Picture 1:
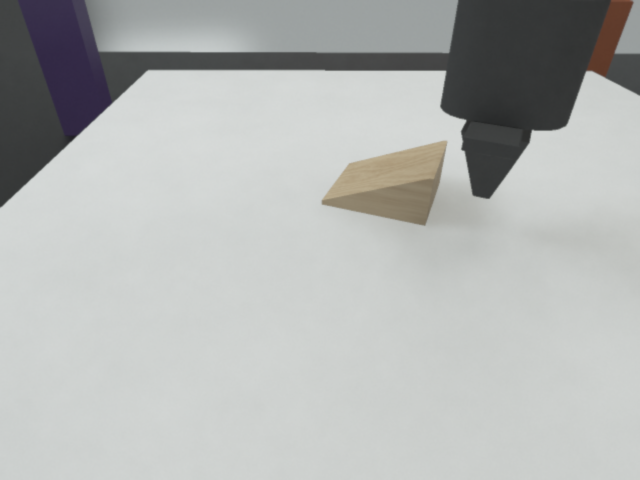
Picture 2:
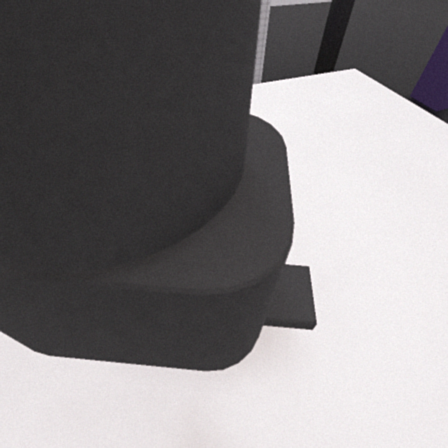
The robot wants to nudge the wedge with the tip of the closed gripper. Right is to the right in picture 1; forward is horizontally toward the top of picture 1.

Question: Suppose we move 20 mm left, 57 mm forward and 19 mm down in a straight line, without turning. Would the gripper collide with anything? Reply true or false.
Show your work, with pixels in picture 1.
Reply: Path of the gripper's tip: [481, 194] to [417, 175]
Height above the table: 25 mm to 7 mm
After 28 mm, a finger hits the wedge at [436, 170].
Answer: true
